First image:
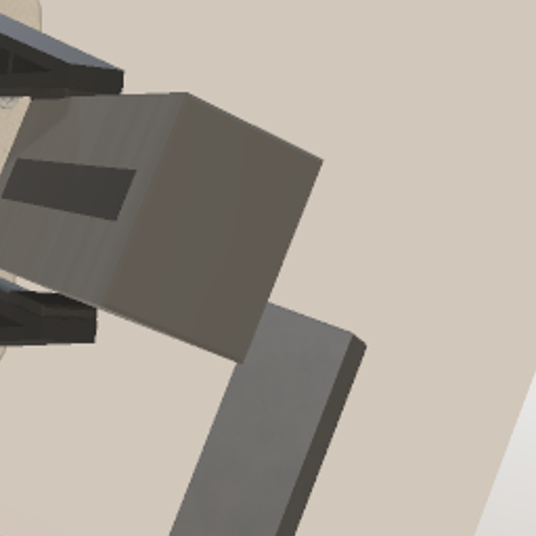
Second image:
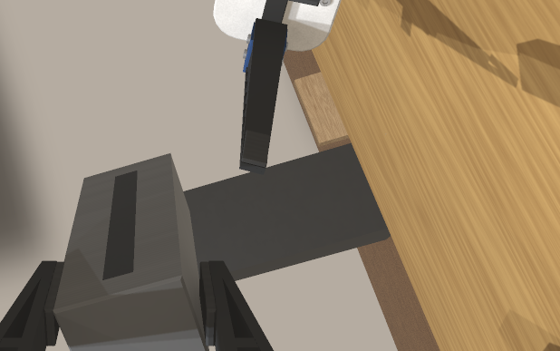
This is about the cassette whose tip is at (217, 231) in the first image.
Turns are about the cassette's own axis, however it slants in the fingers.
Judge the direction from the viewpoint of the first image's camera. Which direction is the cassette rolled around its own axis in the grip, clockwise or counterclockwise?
Clockwise
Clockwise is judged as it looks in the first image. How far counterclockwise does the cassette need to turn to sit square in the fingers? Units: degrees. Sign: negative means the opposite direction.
+17
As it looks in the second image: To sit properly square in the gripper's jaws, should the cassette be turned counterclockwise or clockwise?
Clockwise
